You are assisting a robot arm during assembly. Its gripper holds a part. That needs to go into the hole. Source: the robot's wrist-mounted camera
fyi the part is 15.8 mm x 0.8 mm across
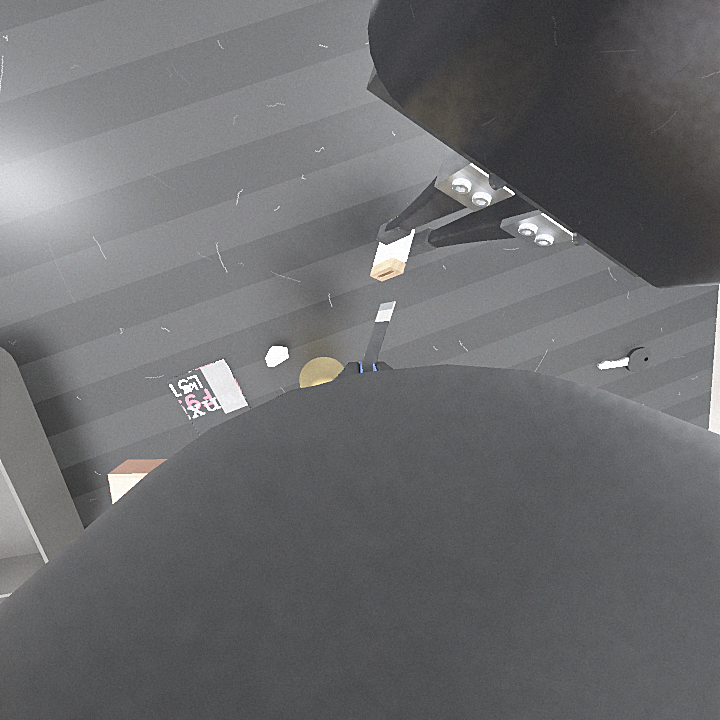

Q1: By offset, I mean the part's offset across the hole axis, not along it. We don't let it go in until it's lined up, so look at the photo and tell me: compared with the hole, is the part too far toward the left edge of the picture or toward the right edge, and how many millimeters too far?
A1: Toward the right edge, 5.1 mm

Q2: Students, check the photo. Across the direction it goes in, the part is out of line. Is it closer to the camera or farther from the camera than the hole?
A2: Closer

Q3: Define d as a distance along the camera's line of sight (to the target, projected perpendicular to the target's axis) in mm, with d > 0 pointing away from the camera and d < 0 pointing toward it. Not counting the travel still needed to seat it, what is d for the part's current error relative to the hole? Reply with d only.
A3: -3.4

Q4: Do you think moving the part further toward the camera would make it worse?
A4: Yes
